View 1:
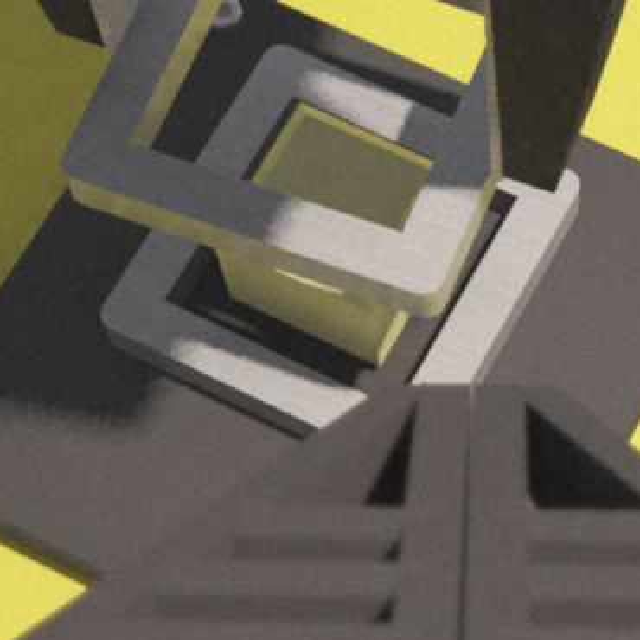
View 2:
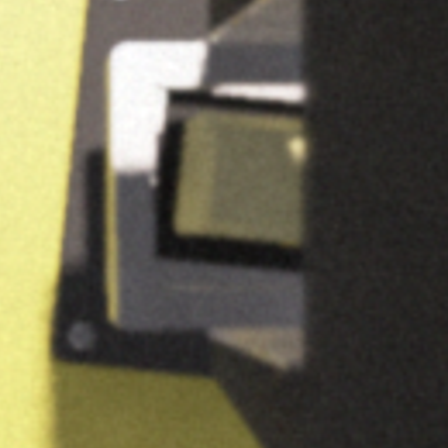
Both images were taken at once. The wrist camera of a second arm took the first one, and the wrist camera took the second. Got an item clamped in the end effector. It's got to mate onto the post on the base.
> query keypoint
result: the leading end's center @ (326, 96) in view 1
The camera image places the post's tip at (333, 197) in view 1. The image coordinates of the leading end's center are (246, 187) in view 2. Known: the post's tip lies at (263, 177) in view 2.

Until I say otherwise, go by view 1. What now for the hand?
Roll the item 6.5 degrees clockwise, as seen from its rear end. Move the item 6.2 mm nearer to the camera. Then guide it straight on.

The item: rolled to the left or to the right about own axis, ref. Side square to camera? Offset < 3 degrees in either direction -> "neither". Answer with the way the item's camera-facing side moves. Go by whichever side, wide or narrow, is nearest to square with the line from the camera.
Left
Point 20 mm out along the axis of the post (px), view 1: (315, 103)
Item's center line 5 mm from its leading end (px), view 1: (321, 71)
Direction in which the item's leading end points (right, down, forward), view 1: [0.00, 0.36, 0.93]
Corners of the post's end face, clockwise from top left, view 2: (219, 123), (317, 133), (307, 230), (209, 220)
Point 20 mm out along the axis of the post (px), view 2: (304, 170)
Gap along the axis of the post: 11.1 mm
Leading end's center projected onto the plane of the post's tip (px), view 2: (227, 190)
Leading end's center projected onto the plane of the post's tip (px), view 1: (335, 148)

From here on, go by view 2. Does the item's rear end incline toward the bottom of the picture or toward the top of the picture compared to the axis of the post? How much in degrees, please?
0.0 degrees
